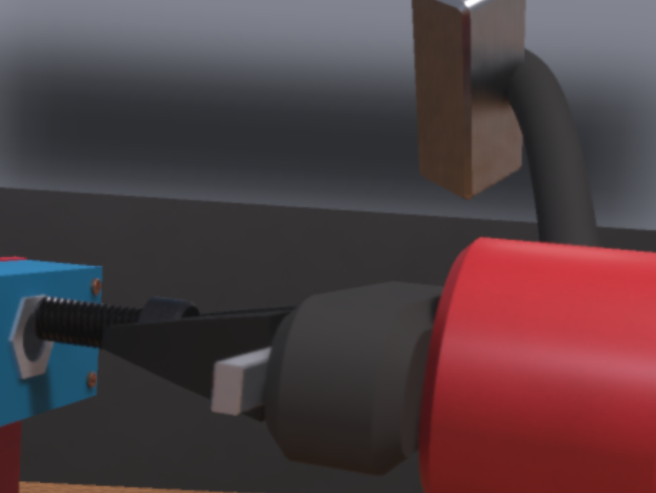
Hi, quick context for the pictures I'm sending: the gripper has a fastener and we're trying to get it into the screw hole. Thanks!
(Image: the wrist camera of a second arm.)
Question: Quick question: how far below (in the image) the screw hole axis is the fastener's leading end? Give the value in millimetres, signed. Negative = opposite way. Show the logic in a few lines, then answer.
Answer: Tip at [43, 318], screw hole at [35, 336]
Gap along the axis ≈ 2.3 mm
Pushed straight in, it lands at [35, 317]
Its miss has a component of 19.0 px toward the top of the picture
Scale that way ≈ 3.79 px/mm
Offset = 19.0 / 3.79 = 5.0 mm
=> -5.0
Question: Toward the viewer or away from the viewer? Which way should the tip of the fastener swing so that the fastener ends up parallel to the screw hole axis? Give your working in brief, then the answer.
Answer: If it were straight, the fastener would be seen about 63° from end-on
It's seen about 60° from end-on
Its tail end leans 63 - 60 = 3° toward the viewer, so its tip points away from the viewer
=> Toward
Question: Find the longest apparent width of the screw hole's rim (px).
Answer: 51 px
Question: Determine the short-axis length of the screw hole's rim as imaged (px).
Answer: 24 px
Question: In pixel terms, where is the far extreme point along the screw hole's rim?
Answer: [47, 337]
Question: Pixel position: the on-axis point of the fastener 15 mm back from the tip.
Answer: [93, 325]
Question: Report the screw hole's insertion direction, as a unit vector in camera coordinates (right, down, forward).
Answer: [-0.94, -0.13, 0.33]
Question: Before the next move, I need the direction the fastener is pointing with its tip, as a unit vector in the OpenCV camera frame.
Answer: [-0.91, -0.15, 0.38]
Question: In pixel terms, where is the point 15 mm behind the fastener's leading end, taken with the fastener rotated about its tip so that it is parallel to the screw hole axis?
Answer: [95, 324]
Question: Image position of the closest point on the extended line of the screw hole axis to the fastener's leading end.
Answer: [42, 337]
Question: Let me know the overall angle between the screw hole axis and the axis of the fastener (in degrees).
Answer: 3 degrees
